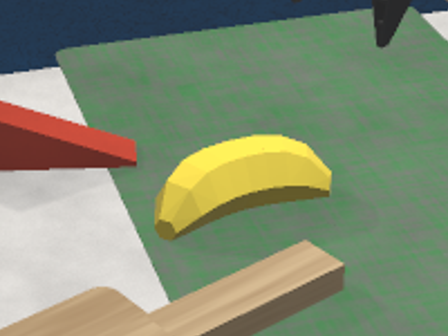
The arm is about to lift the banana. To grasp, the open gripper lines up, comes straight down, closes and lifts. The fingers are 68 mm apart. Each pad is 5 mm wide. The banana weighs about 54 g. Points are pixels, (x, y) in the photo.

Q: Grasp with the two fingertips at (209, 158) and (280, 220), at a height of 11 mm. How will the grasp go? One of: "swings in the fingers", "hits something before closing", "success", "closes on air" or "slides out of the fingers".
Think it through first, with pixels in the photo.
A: Way in: clear.
The fingers overlap it by 19 mm from their tips.
Width at the pads: 35 mm
Once gripped, the pads press on it head-on.
Weight: about 54 g
Center of mass: (238, 180), 2 mm horizontally from the middle of where it's gripped
The pads can hold that.
Answer: success
